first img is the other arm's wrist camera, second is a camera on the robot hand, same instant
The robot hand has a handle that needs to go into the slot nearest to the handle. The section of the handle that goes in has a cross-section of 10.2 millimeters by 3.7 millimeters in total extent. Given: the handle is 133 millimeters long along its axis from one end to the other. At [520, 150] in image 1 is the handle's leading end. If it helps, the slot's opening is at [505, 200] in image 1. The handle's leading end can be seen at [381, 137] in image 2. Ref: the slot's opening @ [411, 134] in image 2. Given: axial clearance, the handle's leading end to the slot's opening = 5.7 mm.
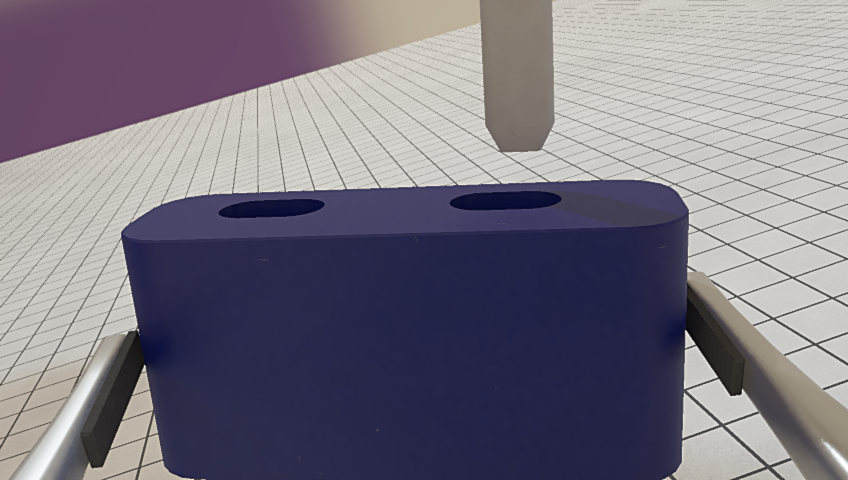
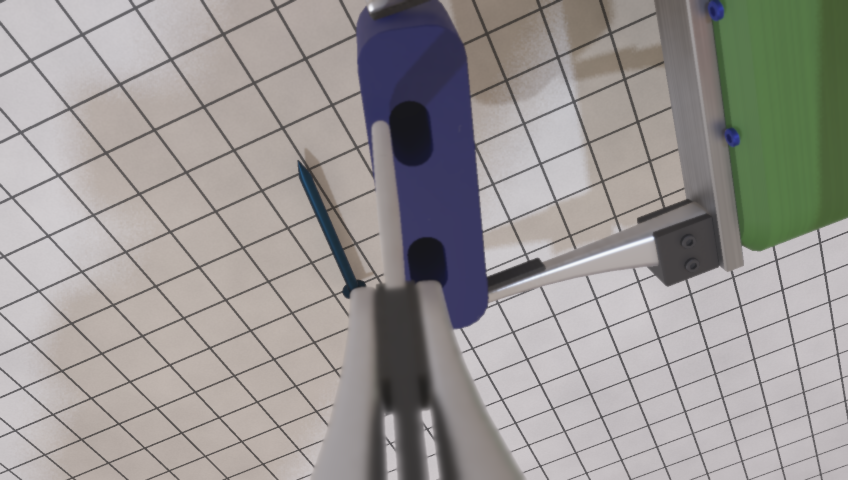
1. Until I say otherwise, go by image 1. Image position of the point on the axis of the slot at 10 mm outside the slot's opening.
[502, 131]

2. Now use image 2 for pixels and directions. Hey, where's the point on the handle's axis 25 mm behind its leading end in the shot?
[385, 180]

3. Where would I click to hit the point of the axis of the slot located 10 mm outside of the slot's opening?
[414, 149]

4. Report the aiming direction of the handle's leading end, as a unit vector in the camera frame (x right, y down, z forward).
[-0.07, -0.44, 0.89]

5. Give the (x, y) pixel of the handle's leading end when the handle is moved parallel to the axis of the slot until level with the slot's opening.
[380, 128]

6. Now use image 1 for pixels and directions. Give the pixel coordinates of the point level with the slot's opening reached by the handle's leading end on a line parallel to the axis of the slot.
[521, 187]

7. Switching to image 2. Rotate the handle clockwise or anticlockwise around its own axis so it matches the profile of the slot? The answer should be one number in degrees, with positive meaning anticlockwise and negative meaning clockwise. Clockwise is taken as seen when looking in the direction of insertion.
+3

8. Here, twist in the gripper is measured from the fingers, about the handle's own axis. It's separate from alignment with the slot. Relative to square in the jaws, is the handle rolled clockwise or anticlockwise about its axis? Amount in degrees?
0°

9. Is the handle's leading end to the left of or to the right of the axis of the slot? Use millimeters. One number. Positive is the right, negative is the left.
-6.8

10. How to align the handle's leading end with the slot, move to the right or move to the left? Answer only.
Right

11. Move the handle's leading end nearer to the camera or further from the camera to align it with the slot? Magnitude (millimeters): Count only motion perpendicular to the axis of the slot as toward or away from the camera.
Further, 2.4 mm

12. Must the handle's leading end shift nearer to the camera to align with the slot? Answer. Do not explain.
No
